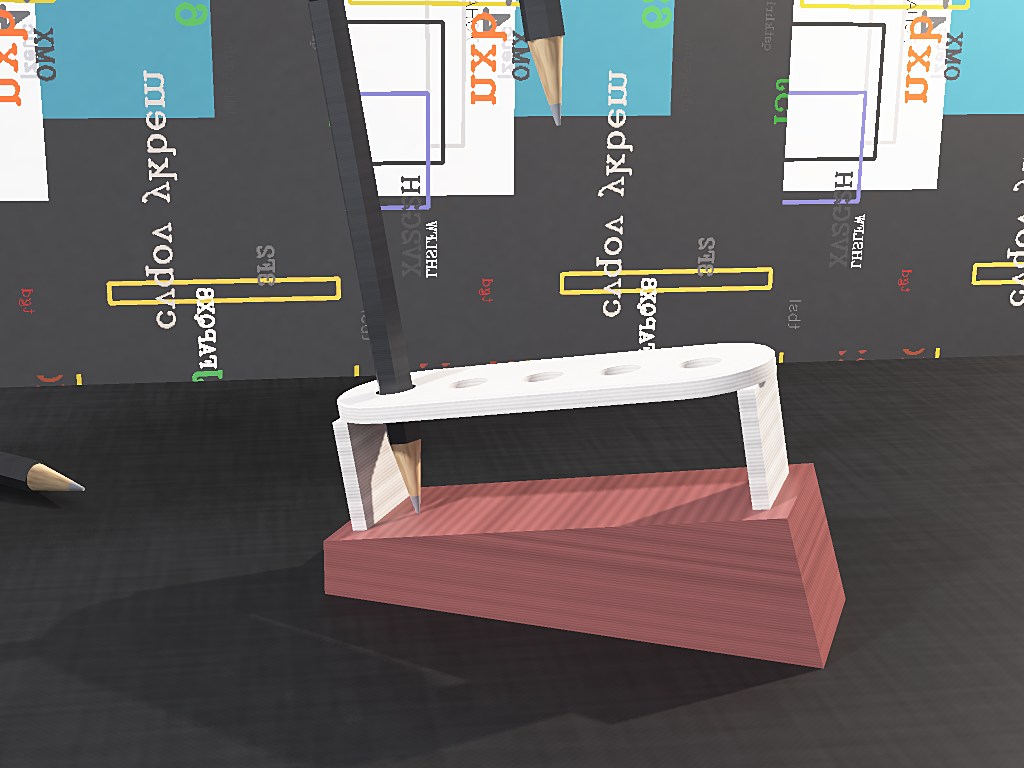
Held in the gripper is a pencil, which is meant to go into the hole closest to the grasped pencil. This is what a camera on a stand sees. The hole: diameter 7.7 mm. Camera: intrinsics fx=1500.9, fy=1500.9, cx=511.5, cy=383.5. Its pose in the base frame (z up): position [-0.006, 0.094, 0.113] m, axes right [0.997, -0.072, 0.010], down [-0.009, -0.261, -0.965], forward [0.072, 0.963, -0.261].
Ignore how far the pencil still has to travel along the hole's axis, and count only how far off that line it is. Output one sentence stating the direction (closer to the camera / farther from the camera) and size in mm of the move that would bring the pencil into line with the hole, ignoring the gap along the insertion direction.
Move it 2.2 mm farther from the camera.
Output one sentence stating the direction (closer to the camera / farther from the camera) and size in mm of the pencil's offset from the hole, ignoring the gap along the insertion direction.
The pencil is 2.2 mm closer to the camera.
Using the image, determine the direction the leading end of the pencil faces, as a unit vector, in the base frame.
[0.16, -0.07, -0.98]
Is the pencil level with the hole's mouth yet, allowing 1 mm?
no
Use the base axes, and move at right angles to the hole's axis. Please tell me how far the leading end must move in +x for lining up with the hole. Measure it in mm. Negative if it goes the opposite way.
+4.3
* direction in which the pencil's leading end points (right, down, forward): [0.16, 0.97, 0.20]
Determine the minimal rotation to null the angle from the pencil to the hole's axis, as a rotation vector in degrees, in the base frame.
[0, 0, 0]
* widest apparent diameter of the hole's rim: 43 px
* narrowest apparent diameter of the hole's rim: 9 px
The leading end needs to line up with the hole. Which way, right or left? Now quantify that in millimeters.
4.2 mm right
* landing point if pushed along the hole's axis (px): (596,375)
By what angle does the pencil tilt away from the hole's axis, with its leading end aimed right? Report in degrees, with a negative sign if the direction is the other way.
0
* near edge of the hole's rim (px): (620,374)
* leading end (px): (558,125)
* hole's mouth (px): (619,369)
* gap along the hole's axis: 44.7 mm
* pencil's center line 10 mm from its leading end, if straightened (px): (549,66)
